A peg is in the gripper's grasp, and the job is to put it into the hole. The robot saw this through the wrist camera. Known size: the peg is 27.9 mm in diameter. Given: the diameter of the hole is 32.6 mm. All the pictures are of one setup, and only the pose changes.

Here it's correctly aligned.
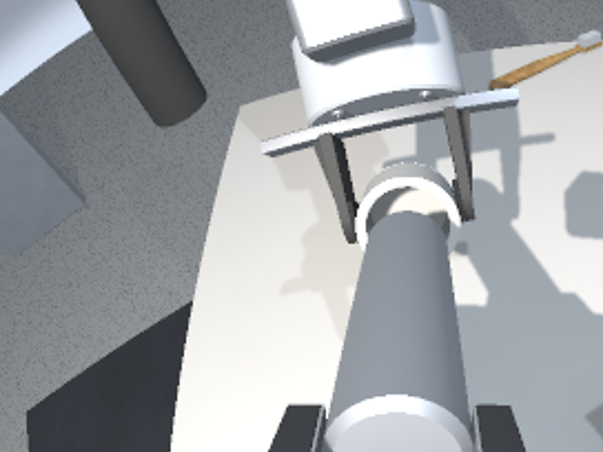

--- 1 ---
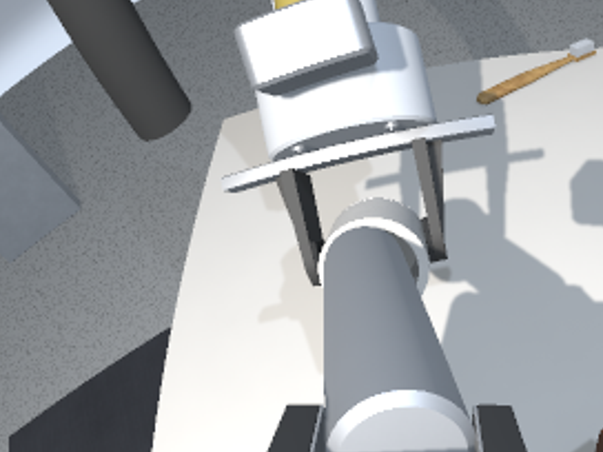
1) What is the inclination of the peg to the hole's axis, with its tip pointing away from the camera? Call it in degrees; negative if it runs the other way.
5

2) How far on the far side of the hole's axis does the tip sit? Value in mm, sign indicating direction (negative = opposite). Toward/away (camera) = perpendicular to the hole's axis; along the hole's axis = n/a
-3.9
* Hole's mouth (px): [373, 270]
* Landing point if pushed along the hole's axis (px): [364, 258]

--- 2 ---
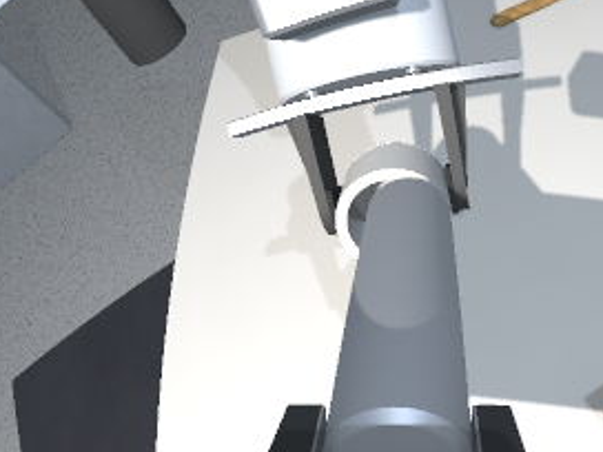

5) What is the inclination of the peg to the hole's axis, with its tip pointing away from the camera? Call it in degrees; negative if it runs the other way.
2

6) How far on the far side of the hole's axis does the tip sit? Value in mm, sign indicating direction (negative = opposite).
-4.4
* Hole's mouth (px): [393, 222]
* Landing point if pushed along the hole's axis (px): [409, 211]
